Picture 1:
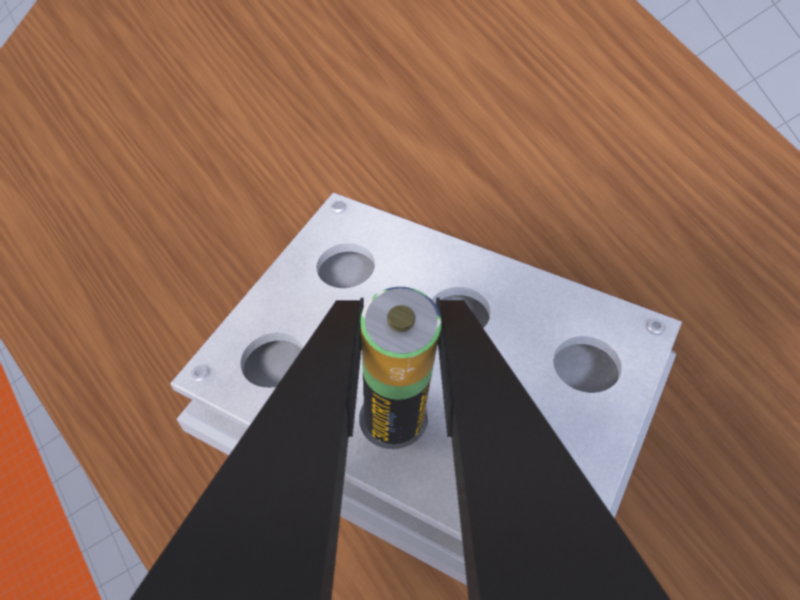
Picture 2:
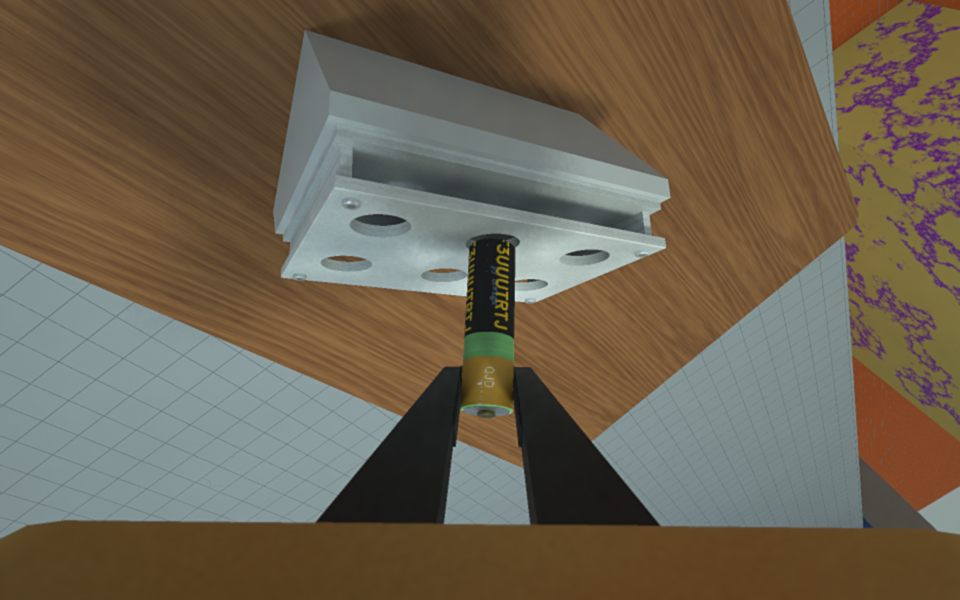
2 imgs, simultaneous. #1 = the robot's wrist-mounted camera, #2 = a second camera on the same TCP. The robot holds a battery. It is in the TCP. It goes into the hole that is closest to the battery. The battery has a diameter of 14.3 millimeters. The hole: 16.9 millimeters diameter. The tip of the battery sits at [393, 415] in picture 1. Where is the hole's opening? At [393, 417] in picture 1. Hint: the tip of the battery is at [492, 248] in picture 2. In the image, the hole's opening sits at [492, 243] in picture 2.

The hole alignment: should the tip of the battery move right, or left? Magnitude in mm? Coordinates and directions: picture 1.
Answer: Left, 0.1 mm
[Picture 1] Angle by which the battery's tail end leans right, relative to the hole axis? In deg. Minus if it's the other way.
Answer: 3
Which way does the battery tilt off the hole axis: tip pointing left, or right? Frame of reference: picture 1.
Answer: Left
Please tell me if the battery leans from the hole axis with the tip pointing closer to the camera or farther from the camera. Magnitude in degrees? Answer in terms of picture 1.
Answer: Farther, 9°
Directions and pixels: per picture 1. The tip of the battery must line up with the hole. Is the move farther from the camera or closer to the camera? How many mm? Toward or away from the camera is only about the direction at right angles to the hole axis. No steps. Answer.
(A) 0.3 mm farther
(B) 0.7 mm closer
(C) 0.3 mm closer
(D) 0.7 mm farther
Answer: D
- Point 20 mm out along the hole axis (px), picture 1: [389, 373]
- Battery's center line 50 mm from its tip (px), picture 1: [401, 320]
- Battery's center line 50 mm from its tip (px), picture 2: [486, 411]
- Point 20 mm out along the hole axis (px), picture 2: [495, 306]
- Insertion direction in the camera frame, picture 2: [-0.04, -0.97, 0.25]
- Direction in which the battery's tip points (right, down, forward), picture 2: [0.04, -0.92, 0.40]
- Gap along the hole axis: 1.9 mm
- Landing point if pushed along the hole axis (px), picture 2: [492, 242]
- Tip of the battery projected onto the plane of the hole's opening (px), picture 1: [394, 419]
